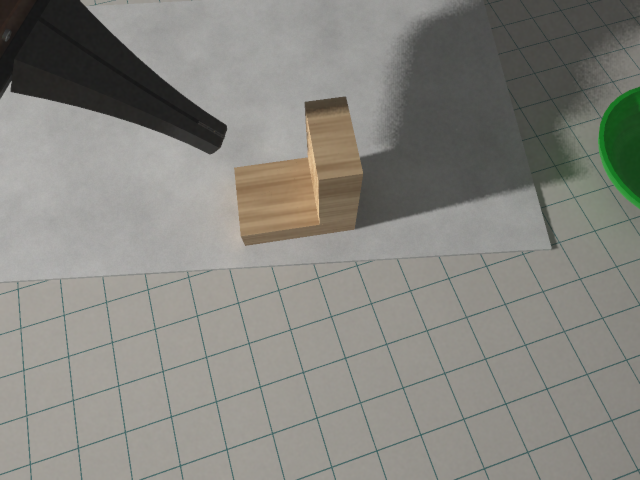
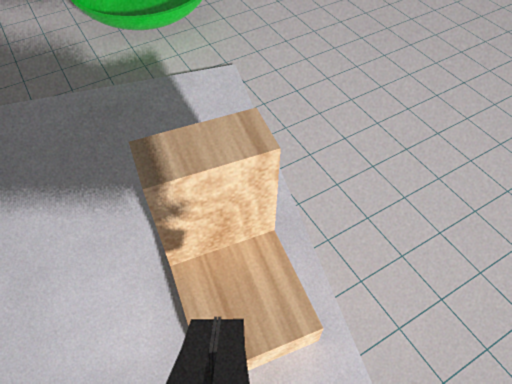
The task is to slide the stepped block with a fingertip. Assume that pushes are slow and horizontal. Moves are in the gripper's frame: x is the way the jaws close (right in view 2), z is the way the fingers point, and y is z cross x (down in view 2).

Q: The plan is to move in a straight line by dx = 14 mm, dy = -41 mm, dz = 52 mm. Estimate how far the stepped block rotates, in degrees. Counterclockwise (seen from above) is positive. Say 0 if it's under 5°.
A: 18

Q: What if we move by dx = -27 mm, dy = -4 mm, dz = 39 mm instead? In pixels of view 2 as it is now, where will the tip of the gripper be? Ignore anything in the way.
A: (155, 265)

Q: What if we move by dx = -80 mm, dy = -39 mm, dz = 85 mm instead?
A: (57, 153)

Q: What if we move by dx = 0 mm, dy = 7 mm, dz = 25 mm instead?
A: (224, 308)

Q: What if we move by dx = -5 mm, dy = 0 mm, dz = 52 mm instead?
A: (215, 259)

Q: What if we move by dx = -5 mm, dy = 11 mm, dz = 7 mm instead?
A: (203, 351)

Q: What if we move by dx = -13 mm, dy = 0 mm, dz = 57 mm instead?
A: (196, 254)
